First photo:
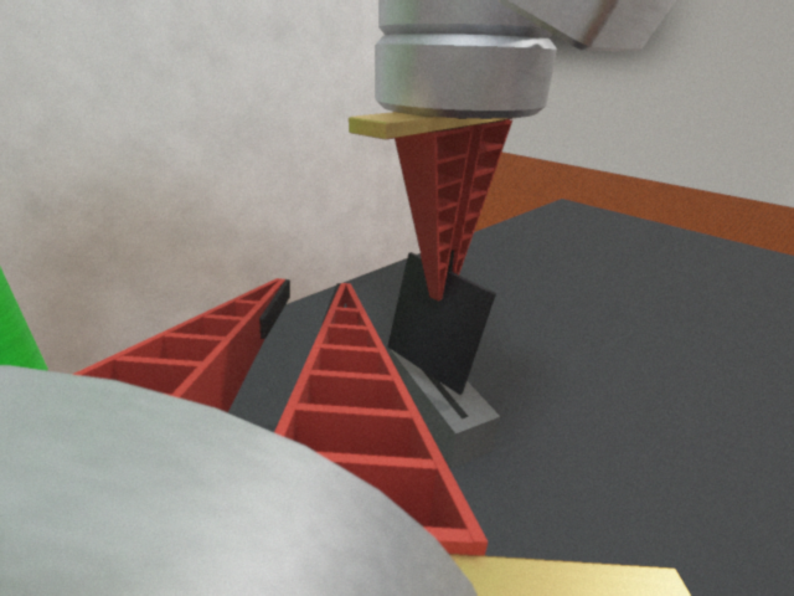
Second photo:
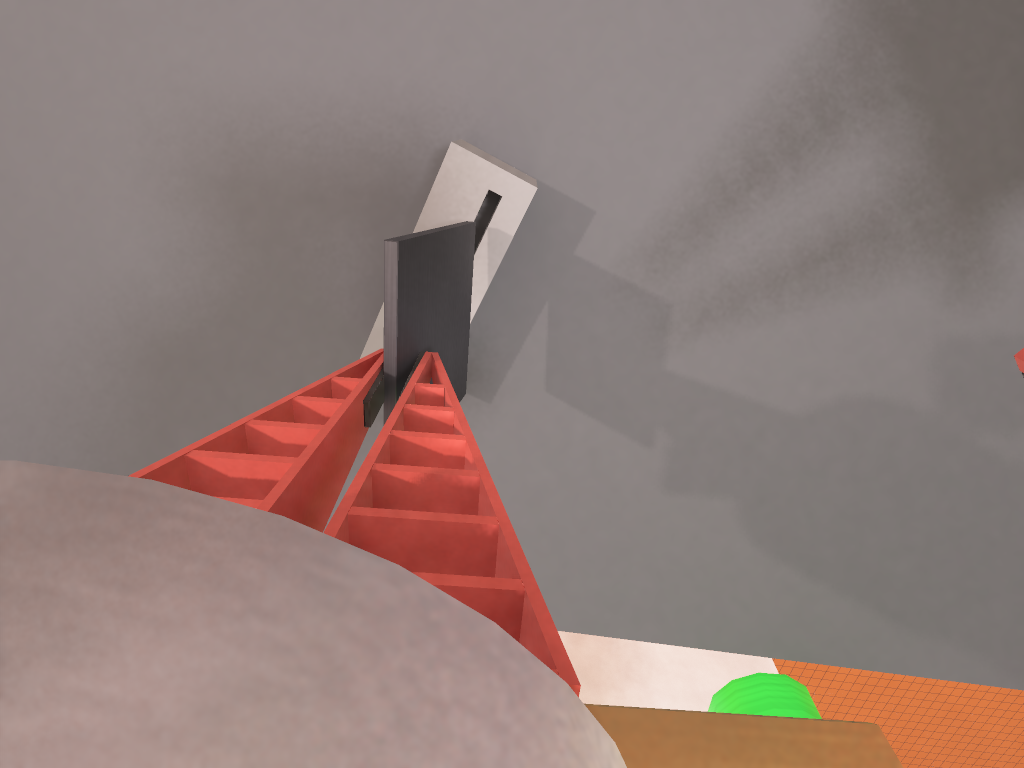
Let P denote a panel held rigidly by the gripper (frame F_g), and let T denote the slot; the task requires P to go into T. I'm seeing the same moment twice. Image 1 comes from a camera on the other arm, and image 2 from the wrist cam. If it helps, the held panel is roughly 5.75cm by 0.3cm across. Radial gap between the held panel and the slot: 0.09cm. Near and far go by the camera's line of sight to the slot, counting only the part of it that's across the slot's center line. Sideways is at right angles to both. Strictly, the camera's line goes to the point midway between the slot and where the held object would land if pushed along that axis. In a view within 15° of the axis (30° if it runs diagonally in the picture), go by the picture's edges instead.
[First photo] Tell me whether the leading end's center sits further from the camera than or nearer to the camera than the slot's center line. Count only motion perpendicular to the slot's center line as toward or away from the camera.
Further
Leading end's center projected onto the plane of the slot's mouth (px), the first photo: (422,382)
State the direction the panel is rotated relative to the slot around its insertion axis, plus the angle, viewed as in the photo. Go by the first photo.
counterclockwise, 22.5°
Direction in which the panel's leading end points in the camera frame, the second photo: [0.16, -0.31, 0.94]
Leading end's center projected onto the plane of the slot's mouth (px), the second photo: (469,302)
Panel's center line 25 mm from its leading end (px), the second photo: (444,330)
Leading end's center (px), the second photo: (466,311)
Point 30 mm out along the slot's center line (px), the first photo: (442,346)
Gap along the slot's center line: 10.2 mm
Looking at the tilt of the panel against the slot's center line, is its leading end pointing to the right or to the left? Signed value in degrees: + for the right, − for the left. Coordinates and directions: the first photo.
-9.2
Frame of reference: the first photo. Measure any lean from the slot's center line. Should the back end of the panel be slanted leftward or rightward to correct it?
It should be slanted leftward.
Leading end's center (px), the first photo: (423,369)
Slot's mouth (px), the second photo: (457,274)
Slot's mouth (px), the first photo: (438,385)
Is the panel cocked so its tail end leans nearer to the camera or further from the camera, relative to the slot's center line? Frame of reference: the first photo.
Further
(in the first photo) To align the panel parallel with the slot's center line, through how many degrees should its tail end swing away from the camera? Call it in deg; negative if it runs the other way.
-4.6
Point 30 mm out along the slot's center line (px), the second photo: (445,300)
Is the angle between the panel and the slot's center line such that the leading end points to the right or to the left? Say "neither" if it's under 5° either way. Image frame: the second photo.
Right
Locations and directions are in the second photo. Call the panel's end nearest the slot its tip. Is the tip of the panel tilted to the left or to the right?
The tip is tilted to the right.
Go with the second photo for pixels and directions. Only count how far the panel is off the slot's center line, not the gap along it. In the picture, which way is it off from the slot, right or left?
right
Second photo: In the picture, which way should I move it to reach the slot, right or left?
left
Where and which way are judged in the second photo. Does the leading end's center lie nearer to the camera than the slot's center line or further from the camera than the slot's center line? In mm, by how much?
7.6 mm further
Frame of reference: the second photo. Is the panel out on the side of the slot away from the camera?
Yes
